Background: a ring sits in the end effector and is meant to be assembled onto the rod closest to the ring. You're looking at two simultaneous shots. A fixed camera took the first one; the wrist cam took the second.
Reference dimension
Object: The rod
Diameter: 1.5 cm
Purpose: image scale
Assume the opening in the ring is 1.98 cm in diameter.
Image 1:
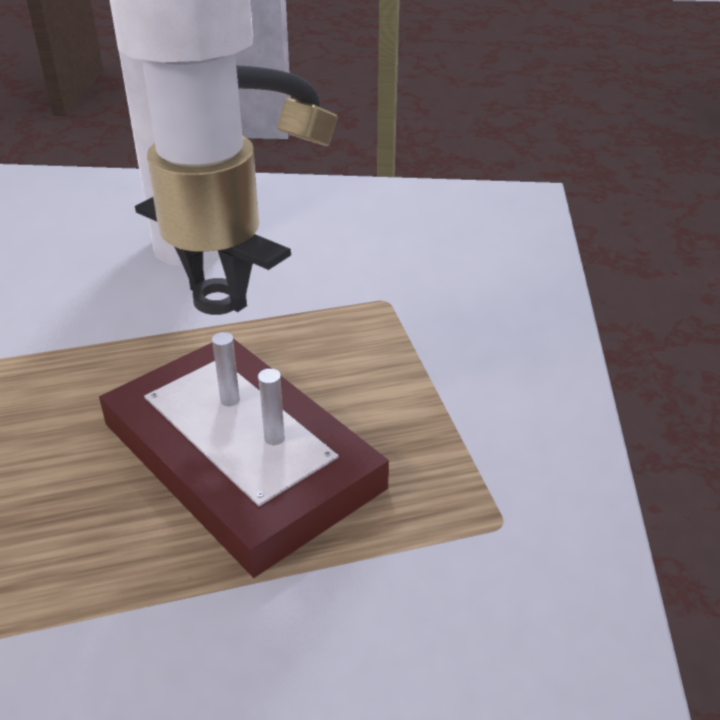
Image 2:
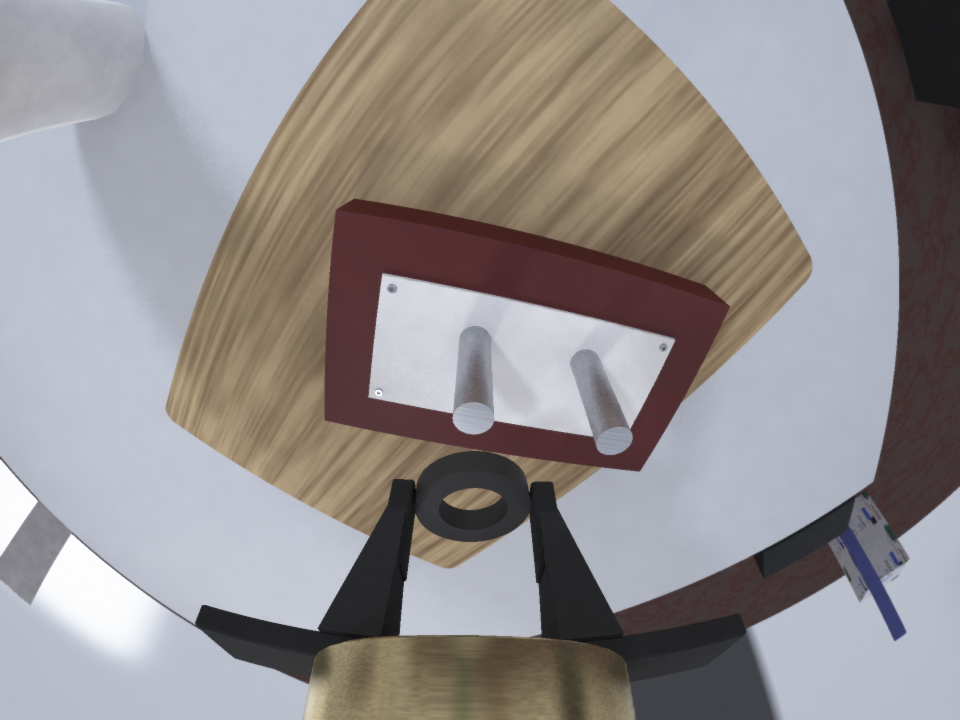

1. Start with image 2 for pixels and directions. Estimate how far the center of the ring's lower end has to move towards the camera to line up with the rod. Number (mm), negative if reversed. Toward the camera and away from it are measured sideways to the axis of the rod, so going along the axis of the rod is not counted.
1
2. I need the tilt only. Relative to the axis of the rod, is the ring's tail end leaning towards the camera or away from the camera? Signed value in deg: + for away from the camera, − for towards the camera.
0
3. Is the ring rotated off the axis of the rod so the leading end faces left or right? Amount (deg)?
left, 3°
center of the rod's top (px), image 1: (222, 338)
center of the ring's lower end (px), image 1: (217, 300)
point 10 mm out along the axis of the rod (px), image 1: (221, 327)
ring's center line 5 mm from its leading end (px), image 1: (216, 295)
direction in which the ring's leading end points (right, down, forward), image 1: [-0.05, 0.76, 0.65]
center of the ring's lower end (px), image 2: (472, 489)
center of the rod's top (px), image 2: (473, 418)
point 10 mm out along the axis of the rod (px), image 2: (473, 437)
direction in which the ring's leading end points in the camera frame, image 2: [-0.06, -0.52, 0.85]
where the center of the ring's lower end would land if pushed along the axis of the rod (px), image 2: (473, 419)
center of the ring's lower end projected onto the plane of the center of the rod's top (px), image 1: (222, 338)
